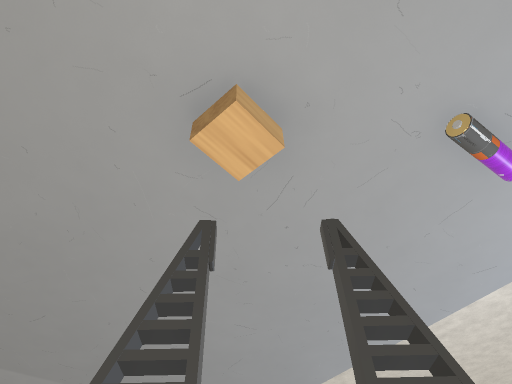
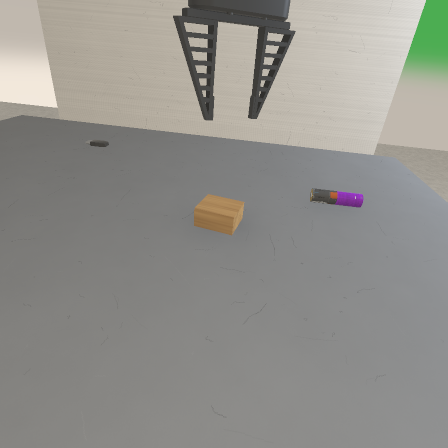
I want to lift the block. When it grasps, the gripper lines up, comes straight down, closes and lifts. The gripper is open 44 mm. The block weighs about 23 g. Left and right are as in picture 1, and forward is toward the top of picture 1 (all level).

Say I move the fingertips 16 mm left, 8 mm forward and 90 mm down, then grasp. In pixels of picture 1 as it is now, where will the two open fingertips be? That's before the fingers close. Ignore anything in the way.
[196, 105] and [271, 105]

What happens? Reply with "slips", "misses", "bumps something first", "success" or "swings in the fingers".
slips
